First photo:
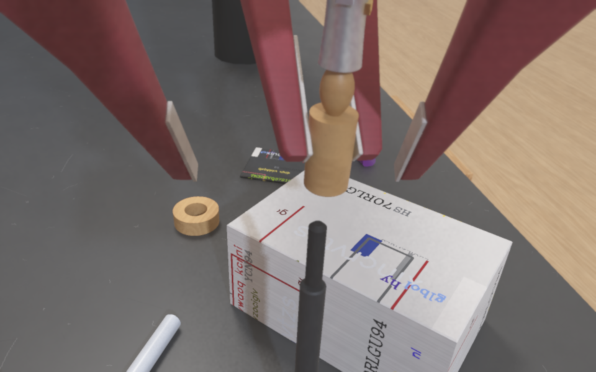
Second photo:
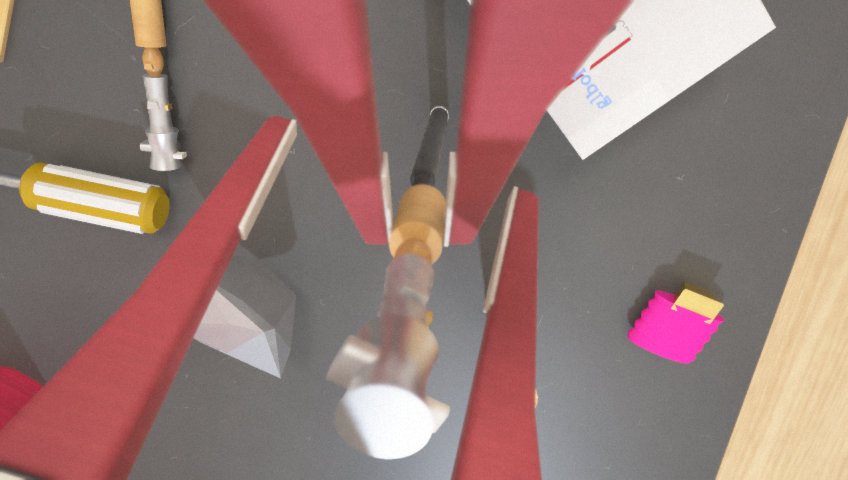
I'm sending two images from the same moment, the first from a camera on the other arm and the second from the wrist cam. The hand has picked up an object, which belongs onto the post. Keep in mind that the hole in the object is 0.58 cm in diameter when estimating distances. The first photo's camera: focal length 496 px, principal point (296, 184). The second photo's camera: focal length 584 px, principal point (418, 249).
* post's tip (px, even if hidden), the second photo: (415, 207)
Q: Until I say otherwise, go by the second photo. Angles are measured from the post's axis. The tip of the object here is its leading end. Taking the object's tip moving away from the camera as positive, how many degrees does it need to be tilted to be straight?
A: 3°
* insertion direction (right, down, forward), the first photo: [-0.04, 0.84, 0.54]
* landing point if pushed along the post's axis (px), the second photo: (425, 193)
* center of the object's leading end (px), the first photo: (325, 184)
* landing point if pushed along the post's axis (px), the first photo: (323, 212)
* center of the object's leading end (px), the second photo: (422, 205)
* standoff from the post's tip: 9.9 mm
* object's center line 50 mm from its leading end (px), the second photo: (403, 313)
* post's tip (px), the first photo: (318, 223)
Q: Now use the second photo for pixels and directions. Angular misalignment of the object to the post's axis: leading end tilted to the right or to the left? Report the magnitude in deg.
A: left, 1 degree
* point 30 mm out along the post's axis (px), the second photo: (403, 253)
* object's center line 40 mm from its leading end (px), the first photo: (341, 46)
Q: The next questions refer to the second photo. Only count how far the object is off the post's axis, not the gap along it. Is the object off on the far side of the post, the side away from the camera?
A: No
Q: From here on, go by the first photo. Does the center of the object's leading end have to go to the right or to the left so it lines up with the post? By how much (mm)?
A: left, 1.2 mm
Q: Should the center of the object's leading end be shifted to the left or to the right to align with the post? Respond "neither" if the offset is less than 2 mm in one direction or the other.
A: neither
